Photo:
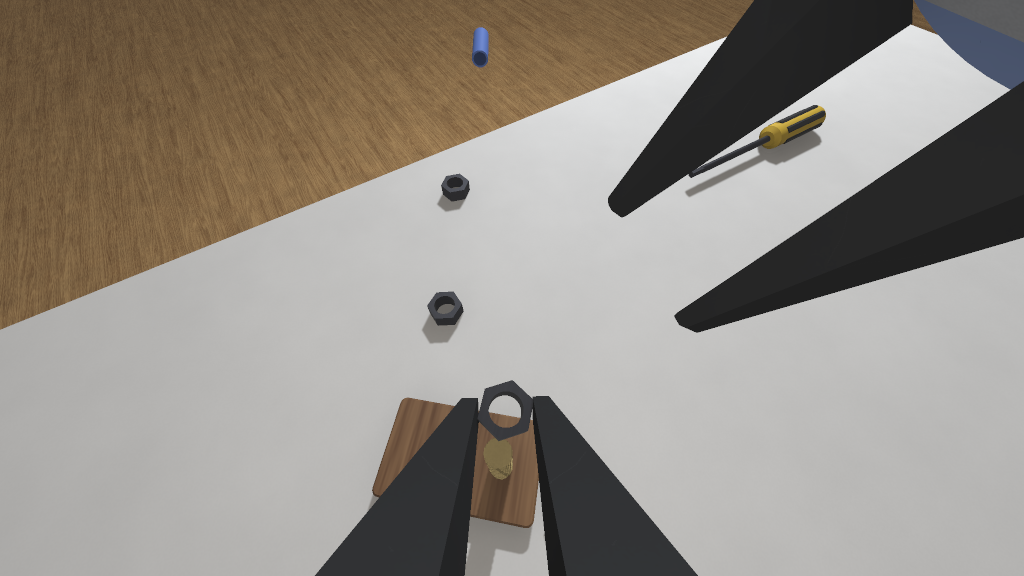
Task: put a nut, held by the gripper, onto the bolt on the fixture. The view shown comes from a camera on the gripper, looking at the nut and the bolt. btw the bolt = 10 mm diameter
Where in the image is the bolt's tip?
[497, 452]
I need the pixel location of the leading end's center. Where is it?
[504, 412]
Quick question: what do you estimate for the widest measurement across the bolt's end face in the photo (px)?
31 px
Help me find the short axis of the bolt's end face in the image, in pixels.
29 px
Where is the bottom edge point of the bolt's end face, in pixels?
[497, 468]
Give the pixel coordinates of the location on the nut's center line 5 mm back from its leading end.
[505, 410]
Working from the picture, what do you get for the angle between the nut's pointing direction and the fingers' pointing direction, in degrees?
38°
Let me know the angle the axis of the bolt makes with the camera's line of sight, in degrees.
8°
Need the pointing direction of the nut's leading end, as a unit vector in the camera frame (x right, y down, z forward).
[-0.06, 0.41, 0.91]
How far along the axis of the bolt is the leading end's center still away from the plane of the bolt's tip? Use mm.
Unclear from nearly end-on: about 0 to 9 mm. A look from the side would help.
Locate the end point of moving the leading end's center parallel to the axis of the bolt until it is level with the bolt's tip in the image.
[505, 417]
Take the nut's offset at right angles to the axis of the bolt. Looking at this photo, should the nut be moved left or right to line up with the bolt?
It should be moved left.
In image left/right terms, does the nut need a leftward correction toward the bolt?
Yes
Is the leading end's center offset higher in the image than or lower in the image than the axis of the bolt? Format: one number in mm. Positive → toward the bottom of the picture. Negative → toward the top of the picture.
-11.4
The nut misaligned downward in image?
No
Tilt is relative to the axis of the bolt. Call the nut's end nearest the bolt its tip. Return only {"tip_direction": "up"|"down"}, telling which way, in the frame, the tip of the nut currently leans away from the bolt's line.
{"tip_direction": "up"}
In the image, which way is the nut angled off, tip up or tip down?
Tip up
